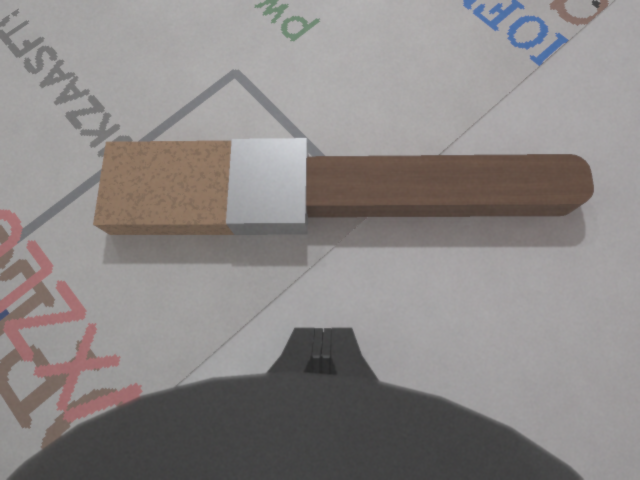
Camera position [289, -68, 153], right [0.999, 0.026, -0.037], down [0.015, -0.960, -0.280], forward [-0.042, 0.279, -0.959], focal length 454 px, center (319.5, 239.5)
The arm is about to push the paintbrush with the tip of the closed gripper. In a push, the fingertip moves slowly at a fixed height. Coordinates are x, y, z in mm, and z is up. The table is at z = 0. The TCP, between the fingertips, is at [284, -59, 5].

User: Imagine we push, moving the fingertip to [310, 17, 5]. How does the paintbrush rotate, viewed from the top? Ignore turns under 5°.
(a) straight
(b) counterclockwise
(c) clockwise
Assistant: b

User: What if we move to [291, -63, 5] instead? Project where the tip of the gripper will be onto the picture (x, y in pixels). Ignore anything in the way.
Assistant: [344, 359]
